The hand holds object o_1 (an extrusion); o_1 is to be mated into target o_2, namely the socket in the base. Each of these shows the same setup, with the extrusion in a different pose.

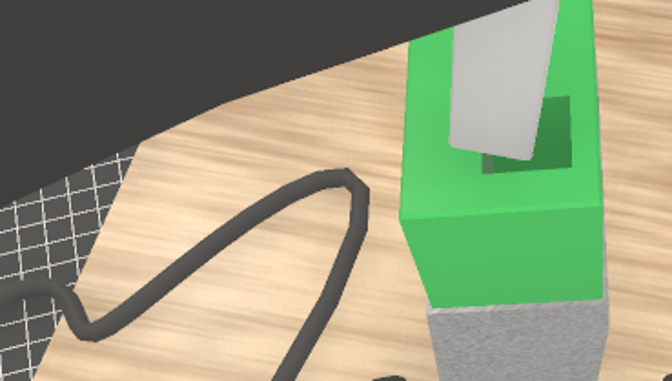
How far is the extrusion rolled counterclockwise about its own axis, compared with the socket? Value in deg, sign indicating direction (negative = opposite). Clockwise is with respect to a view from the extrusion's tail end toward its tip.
-9

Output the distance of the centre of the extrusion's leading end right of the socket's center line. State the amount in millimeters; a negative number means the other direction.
-5.0

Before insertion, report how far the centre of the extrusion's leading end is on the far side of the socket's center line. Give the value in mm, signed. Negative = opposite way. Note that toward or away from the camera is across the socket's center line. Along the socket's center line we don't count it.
2.2

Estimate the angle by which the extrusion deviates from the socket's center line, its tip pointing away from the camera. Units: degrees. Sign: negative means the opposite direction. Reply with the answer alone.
0

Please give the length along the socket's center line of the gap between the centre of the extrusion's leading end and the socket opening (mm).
2.0 mm

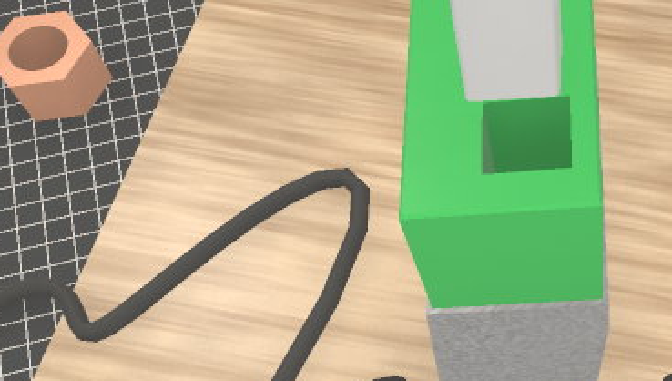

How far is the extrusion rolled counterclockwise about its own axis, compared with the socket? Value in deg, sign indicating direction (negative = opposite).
-2

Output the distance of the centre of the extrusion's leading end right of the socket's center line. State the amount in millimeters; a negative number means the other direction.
-0.6

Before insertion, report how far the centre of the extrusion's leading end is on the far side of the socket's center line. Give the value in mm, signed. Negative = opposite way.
-1.9

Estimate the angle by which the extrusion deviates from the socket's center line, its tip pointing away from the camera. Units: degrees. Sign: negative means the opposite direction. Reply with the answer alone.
-10

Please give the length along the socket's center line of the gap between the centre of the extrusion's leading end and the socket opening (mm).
17.5 mm

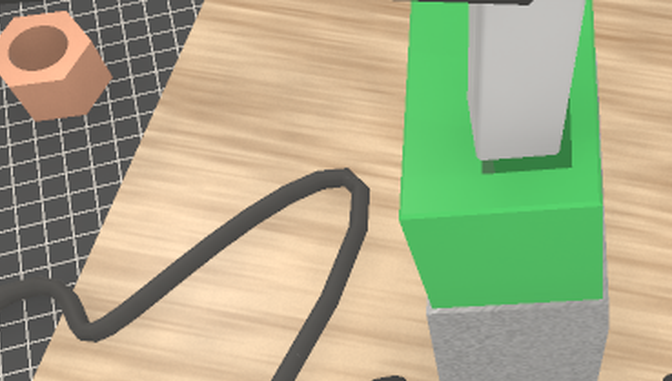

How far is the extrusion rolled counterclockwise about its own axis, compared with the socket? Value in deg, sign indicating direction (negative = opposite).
8

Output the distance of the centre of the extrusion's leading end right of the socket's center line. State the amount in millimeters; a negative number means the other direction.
-2.1

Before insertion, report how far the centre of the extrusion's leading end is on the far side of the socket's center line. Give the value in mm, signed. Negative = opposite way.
1.5

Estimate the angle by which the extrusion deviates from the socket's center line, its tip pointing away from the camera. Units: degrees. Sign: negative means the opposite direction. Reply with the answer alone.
1

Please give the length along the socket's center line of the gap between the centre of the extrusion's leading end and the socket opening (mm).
1.6 mm
